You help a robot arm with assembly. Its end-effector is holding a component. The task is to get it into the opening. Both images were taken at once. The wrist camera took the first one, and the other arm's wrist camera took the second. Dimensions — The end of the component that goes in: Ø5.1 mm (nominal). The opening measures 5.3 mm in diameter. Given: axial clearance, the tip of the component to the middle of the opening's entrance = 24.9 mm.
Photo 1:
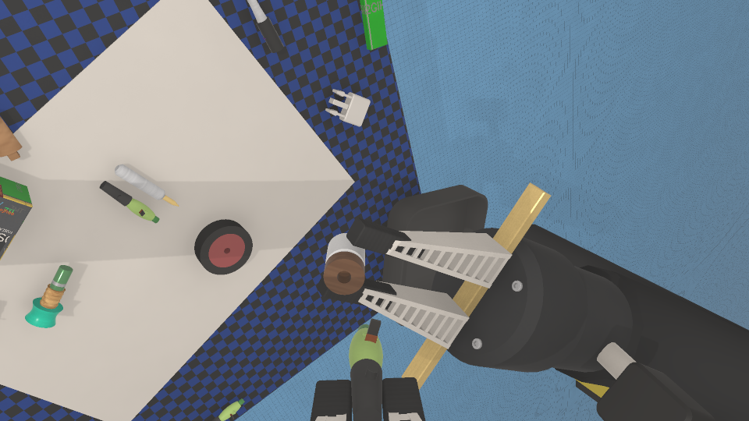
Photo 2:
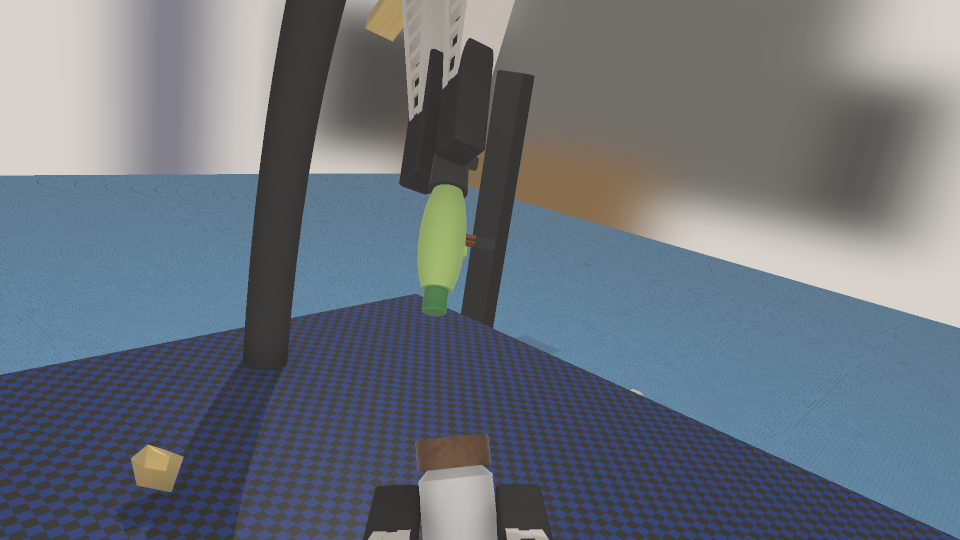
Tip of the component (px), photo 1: x=365, y=331
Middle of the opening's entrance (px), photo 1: x=344, y=277
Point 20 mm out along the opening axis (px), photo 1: x=341, y=307
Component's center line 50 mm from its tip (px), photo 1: x=367, y=419
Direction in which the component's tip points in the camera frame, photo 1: [-0.03, -0.18, 0.98]
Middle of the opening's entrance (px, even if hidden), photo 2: x=451, y=438
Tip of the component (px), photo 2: x=433, y=312
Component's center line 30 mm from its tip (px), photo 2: x=448, y=184
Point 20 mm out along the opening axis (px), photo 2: x=443, y=343
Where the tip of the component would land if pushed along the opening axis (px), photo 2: x=444, y=436
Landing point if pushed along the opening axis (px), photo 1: x=365, y=290
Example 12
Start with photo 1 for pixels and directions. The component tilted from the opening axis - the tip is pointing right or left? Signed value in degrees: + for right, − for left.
0
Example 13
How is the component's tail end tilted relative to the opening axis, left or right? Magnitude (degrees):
0°
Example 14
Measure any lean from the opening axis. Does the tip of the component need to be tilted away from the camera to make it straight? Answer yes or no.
no
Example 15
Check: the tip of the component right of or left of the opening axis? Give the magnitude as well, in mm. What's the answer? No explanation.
Right, 8.1 mm
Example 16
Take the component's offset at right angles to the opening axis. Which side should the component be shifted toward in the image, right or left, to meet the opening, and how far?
Left, 8.1 mm
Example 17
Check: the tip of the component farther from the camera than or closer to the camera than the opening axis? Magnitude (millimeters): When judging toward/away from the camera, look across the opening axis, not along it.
Farther, 5.5 mm
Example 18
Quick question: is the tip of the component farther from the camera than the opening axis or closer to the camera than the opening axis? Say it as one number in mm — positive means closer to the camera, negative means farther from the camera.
-5.5
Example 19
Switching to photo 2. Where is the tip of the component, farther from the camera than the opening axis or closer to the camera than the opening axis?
Closer
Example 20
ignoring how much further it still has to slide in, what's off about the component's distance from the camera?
it's too close
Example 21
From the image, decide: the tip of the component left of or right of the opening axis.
Left
